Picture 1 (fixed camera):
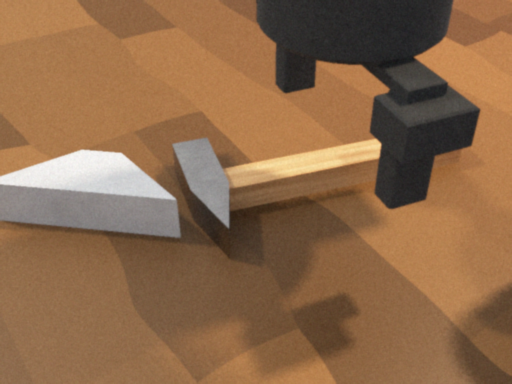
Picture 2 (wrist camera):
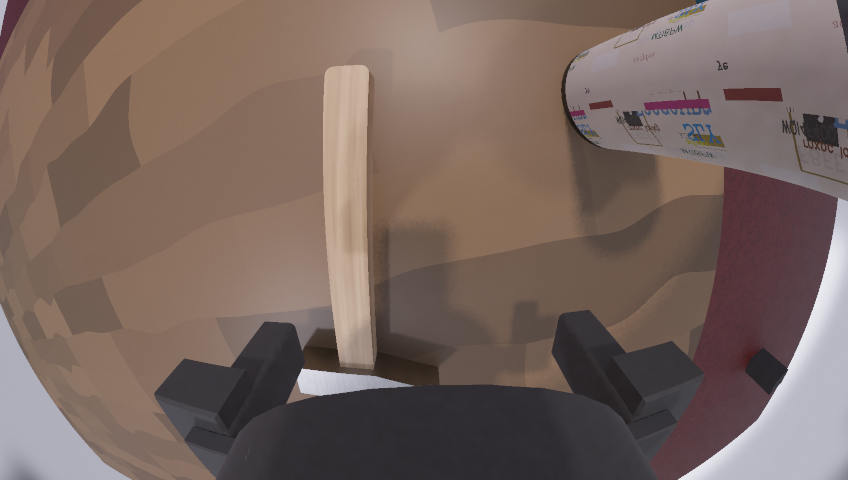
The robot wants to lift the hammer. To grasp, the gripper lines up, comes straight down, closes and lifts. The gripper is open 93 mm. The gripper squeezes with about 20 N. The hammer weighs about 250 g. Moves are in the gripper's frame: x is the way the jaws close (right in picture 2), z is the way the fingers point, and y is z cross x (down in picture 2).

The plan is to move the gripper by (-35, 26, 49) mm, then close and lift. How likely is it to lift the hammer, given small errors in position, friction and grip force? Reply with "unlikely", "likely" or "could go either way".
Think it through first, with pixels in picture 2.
Open fingertips: (283, 325) and (448, 326)
Their height above the table: 8 mm
Way in: clear.
The fingers overlap it by 8 mm from their tips.
Width at the pads: 19 mm
Once gripped, the pads press on it head-on.
Weight: about 250 g
Center of mass: (354, 363), 24 mm horizontally from the middle of where it's gripped
The pads can hold that.
Answer: likely
